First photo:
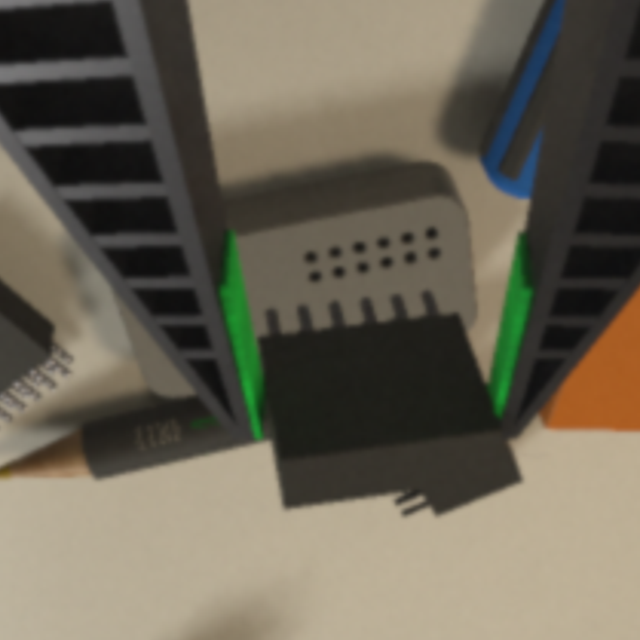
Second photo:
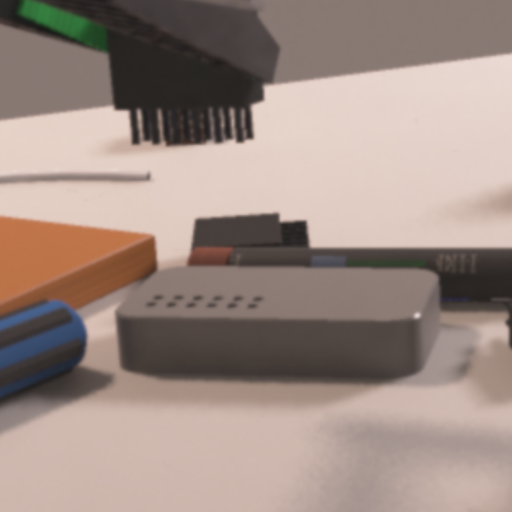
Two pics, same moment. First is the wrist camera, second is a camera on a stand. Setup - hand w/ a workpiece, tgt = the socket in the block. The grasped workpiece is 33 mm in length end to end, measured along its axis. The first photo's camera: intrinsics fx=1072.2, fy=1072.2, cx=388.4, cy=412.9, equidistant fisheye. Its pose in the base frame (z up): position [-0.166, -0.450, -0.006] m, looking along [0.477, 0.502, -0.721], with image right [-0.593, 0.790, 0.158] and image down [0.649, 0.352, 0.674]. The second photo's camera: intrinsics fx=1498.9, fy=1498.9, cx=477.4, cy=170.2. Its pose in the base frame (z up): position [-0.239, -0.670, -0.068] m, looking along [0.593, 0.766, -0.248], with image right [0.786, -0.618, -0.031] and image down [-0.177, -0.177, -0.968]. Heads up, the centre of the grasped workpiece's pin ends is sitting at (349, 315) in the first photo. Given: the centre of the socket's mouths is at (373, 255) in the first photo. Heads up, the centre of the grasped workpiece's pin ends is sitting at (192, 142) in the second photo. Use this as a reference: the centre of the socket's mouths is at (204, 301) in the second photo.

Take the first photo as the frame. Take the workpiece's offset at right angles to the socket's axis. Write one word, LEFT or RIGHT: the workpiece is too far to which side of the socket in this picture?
LEFT
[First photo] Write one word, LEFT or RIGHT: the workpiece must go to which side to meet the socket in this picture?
RIGHT
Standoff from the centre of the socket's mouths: 45.2 mm
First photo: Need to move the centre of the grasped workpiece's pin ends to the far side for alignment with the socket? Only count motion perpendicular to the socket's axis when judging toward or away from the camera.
Yes
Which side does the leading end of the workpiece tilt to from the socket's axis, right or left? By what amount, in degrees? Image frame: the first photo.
2 degrees left
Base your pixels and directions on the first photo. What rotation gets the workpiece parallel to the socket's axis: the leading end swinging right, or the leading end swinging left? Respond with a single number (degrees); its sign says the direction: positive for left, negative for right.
-2
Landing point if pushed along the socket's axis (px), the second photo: (208, 332)
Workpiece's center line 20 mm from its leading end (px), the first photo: (373, 403)
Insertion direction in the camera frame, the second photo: [0.03, 0.97, 0.25]
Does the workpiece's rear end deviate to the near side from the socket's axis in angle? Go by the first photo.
No
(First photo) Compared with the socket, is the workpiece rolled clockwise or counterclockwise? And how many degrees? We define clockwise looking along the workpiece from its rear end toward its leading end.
8 degrees clockwise
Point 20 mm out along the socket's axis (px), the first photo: (388, 313)
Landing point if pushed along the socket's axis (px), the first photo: (319, 176)
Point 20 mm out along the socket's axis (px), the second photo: (197, 223)
